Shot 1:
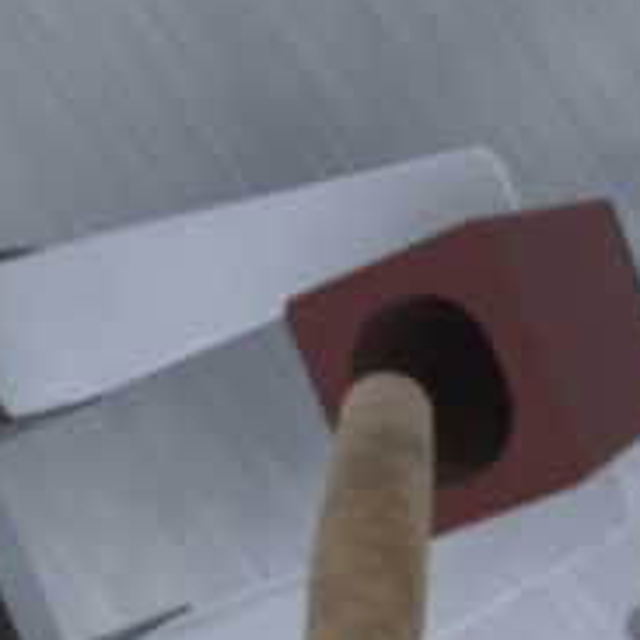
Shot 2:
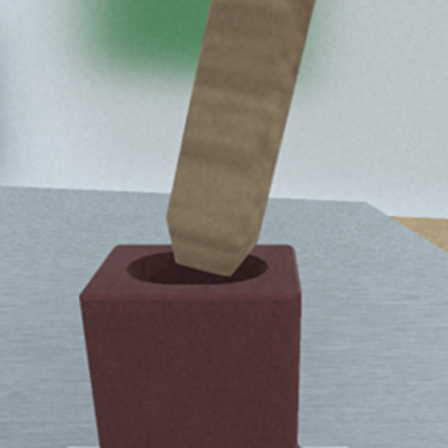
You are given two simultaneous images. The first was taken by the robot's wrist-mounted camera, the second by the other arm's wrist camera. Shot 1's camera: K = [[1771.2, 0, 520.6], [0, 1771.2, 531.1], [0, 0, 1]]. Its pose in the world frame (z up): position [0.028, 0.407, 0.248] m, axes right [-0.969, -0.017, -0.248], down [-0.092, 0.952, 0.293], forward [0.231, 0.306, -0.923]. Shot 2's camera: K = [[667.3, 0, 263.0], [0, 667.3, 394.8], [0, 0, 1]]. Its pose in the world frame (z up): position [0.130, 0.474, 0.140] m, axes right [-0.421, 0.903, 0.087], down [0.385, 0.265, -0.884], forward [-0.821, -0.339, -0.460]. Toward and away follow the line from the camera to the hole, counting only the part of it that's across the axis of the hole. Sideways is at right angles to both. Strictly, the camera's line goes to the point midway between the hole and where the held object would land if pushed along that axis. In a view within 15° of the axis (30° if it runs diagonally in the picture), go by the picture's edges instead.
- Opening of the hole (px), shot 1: (431, 391)
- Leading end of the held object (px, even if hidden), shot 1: (390, 420)
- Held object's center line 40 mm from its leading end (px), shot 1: (363, 624)
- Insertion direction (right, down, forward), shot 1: [0.29, -0.22, 0.93]
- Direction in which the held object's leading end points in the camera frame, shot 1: [-0.03, -0.35, 0.94]
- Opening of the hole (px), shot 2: (197, 266)
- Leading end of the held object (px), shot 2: (203, 268)
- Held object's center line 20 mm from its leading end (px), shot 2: (248, 64)
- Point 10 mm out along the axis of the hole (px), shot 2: (192, 171)
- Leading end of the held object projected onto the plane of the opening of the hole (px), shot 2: (203, 277)
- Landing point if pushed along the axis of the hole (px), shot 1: (394, 418)
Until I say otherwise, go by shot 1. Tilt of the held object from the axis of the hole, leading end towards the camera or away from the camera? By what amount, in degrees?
Away, 14.1°
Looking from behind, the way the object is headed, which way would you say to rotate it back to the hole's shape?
Counterclockwise.
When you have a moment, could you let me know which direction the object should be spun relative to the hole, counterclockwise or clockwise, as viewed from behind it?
Counterclockwise
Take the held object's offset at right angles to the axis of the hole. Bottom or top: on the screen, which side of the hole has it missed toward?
bottom
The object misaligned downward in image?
Yes
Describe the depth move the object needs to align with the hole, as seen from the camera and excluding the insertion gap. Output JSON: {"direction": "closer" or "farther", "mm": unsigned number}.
{"direction": "closer", "mm": 4}
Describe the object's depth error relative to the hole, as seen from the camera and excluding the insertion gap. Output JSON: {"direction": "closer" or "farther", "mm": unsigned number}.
{"direction": "farther", "mm": 4}
